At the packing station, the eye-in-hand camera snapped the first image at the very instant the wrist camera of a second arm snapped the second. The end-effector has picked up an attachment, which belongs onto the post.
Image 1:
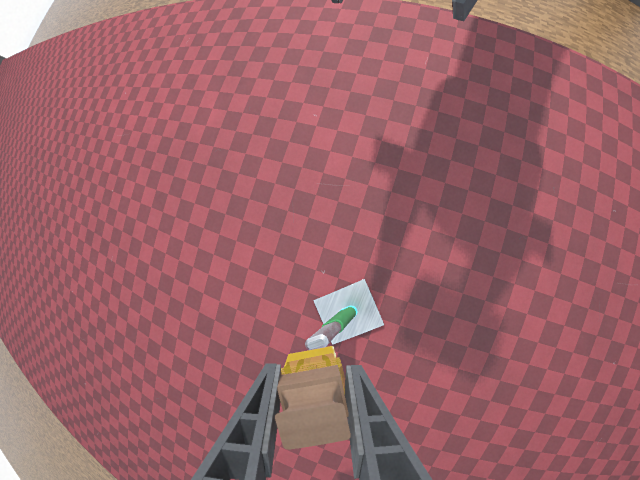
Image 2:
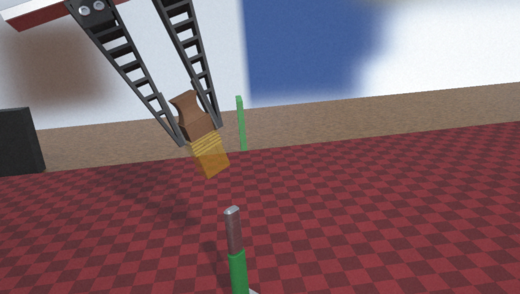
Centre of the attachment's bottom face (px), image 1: x=313, y=365
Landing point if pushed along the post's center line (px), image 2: x=220, y=211
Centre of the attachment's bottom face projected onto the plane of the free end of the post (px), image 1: x=331, y=344
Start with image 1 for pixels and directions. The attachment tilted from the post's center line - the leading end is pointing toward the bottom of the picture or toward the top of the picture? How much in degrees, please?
3° down
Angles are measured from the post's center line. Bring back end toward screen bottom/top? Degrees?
Toward screen bottom, 3°
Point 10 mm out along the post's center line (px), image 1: x=309, y=349
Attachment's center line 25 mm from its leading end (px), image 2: x=200, y=136
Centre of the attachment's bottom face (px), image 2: x=215, y=169
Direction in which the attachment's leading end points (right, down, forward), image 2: [0.30, 0.84, 0.45]
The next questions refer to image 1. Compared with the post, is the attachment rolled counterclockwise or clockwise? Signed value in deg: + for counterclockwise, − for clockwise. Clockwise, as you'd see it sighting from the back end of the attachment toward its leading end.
-12
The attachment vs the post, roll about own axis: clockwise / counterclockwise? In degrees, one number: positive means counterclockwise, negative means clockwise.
-12
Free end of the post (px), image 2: x=231, y=208
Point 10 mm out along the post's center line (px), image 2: x=229, y=194
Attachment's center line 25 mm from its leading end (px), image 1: x=313, y=387
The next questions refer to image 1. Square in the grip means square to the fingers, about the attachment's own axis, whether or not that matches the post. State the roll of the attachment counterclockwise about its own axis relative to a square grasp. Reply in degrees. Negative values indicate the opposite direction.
12
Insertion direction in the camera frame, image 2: [0.08, 0.95, 0.31]
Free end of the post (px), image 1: x=315, y=344
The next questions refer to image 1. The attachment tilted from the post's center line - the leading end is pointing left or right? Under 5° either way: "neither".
Left
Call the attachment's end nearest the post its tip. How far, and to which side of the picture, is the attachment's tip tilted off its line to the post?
16° to the left
